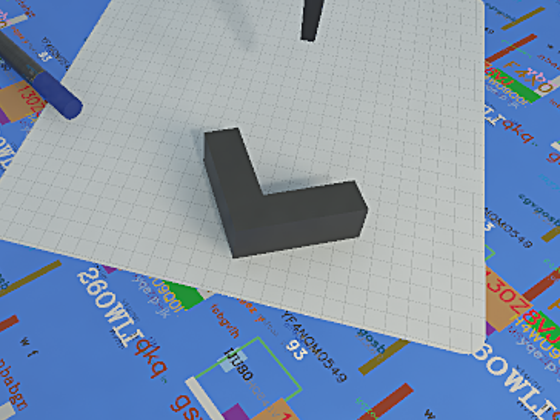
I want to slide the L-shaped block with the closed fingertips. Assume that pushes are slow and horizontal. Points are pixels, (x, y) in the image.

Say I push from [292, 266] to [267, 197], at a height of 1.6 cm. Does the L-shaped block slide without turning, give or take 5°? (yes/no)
yes

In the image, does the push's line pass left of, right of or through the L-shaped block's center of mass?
Through it

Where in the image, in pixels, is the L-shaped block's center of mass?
[266, 201]
